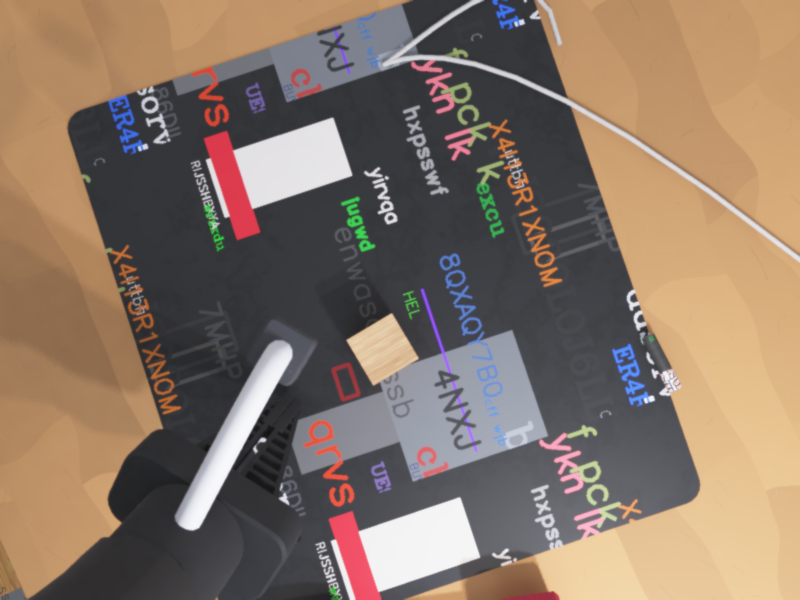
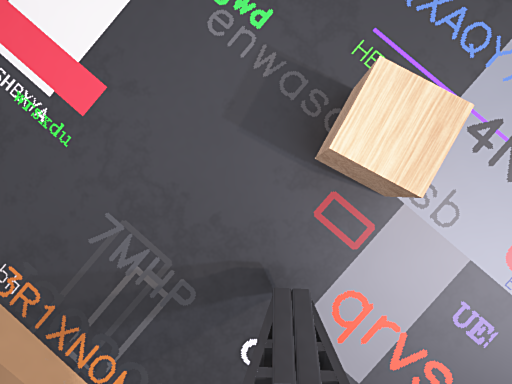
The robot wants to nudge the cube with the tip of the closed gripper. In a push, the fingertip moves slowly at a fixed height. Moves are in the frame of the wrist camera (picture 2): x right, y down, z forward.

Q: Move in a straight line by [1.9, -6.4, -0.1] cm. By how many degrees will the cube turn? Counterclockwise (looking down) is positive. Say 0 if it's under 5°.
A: -20

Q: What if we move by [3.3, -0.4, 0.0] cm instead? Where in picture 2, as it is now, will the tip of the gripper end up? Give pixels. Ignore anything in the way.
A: [367, 290]

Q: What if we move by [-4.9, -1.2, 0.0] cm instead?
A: [175, 270]

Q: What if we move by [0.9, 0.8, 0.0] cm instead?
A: [312, 318]
